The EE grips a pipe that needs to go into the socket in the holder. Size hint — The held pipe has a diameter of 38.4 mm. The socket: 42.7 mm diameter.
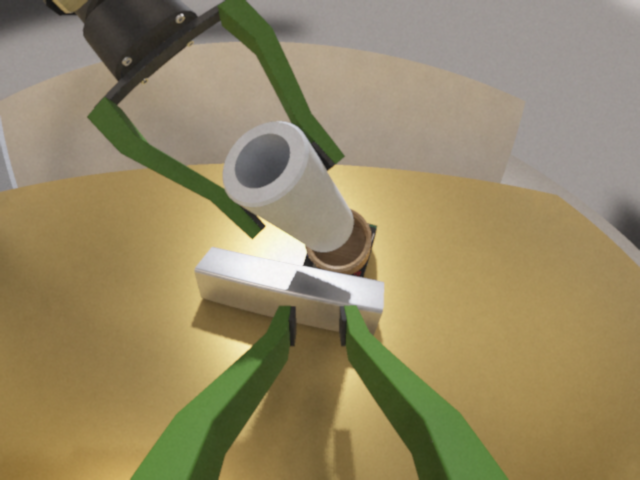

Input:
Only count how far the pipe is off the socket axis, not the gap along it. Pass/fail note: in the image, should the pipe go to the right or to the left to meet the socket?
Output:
To the right
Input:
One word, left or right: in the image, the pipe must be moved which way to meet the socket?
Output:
right
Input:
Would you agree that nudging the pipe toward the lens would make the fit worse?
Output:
No
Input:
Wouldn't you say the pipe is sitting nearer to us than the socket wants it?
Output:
No
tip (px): (325, 223)
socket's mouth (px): (337, 237)
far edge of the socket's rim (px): (328, 212)
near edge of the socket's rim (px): (346, 264)
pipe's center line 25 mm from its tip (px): (313, 211)
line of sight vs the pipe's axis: 23 degrees
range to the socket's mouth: 21.0 cm
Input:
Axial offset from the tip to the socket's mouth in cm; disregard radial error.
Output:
Unclear from this far: about 1.20 to 3.40 cm. A closer look would settle it.
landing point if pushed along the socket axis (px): (329, 234)
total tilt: 9 degrees
